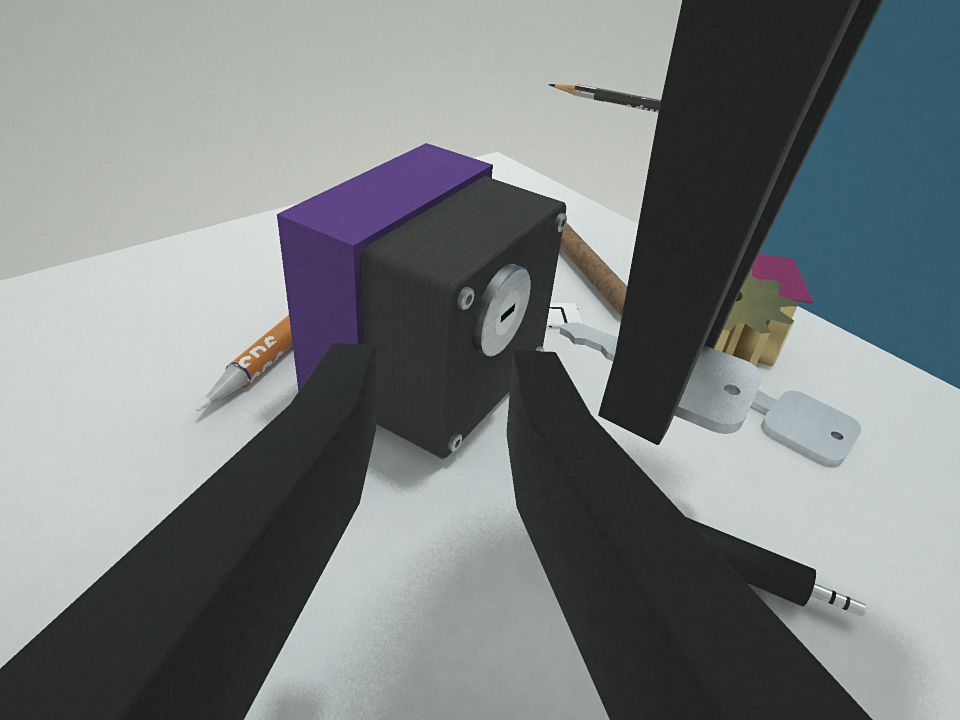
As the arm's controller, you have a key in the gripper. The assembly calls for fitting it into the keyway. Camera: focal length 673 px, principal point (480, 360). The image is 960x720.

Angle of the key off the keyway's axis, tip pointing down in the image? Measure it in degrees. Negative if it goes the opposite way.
+0.9
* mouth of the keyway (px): (507, 313)
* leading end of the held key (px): (561, 328)
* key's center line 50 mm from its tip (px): (737, 397)
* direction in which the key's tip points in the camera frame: [-0.85, -0.37, 0.37]
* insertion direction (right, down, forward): [-0.84, -0.38, 0.37]
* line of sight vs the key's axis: 73.3 degrees
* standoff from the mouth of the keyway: 16 mm
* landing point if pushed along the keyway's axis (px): (511, 308)
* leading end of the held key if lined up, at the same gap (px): (557, 333)
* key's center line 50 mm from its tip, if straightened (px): (736, 400)
